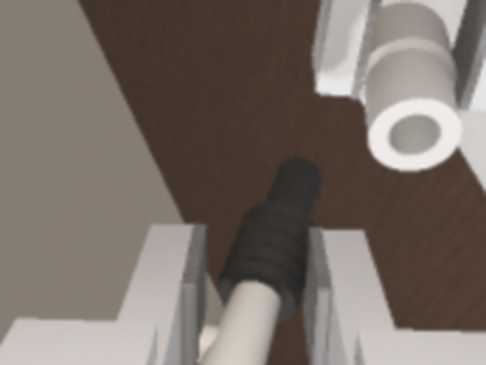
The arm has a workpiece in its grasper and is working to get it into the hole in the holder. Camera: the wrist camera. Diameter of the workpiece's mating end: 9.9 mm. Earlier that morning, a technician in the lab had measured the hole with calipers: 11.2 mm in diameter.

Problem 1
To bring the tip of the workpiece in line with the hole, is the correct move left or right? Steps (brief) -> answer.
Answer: Tip at [301, 175], hole at [414, 136]
Gap along the axis ≈ 11.1 mm
Pushed straight in, it lands at [300, 140]
Its miss has a component of 114.6 px left
Scale that way ≈ 4.68 px/mm
Offset = 114.6 / 4.68 = 24.5 mm
Answer: Right
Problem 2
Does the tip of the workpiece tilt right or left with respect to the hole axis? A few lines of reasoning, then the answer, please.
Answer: Tip at [301, 175]
30 mm back along its center line: [262, 282]
If it were straight, that would be at [303, 287]
The difference has a component of 40.4 px left
At about 5.39 px/mm, that's 40.4 / 5.39 = 7.5 mm
Its tail end leans asin(7.5 / 30) = 14° that way, so its tip points right
Answer: Right
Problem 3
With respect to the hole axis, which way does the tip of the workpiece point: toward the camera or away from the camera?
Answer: Away
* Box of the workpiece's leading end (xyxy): [279, 157, 323, 192]
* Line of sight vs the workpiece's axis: 44°
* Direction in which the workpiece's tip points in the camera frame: [0.26, -0.75, 0.61]
